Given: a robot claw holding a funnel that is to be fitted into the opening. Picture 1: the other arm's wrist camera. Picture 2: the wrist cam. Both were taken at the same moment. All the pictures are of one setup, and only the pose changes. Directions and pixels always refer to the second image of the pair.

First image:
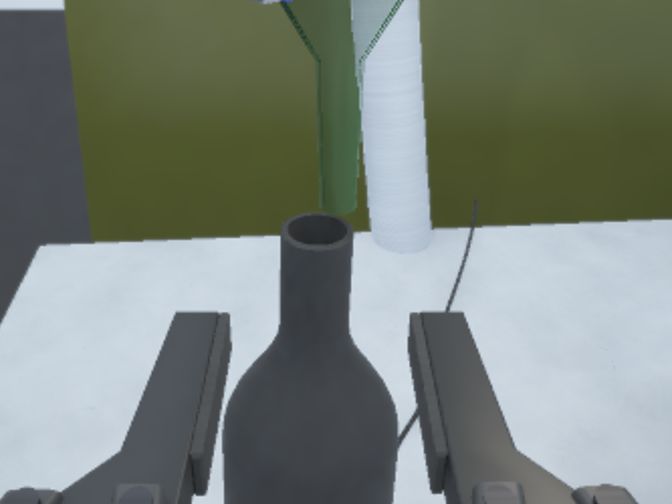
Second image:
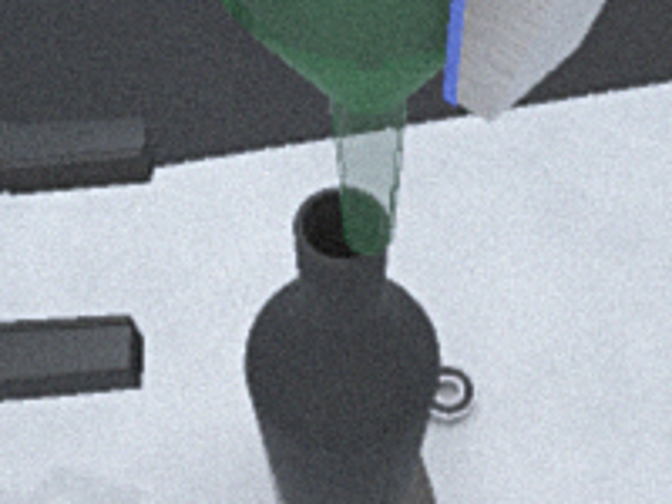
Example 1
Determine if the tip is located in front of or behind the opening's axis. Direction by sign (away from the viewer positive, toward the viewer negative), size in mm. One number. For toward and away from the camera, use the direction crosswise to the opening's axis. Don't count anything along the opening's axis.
-4.6

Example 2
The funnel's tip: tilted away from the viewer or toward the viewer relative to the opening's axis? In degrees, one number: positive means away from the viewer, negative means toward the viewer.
-1

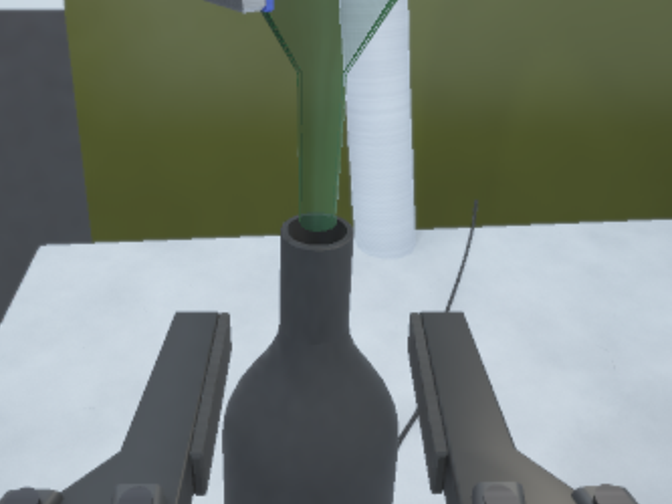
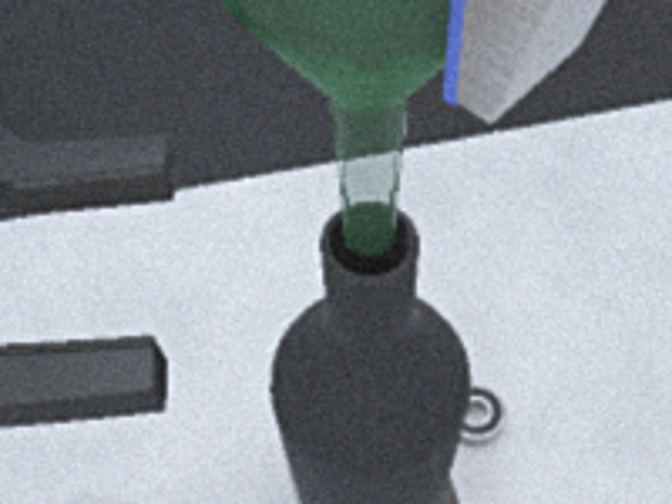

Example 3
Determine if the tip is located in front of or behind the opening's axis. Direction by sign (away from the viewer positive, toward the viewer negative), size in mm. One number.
0.0

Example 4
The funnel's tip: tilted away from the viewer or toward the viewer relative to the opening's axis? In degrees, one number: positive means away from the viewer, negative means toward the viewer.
0

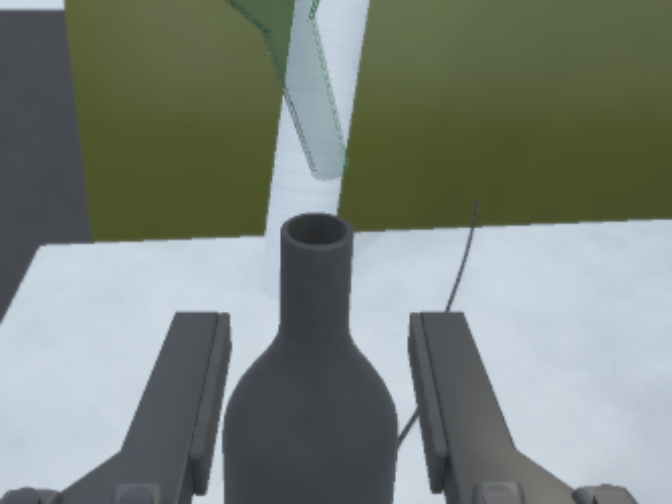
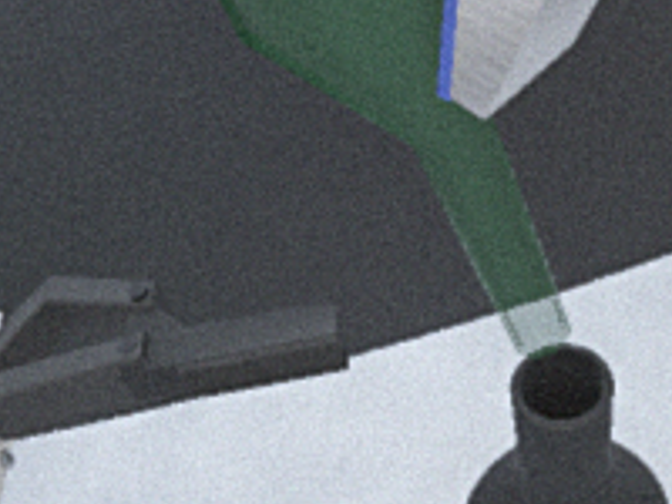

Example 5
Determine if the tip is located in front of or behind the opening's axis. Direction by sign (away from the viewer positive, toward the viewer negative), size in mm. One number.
-3.1

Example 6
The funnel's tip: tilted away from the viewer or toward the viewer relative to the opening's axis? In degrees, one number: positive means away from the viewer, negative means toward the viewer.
-13
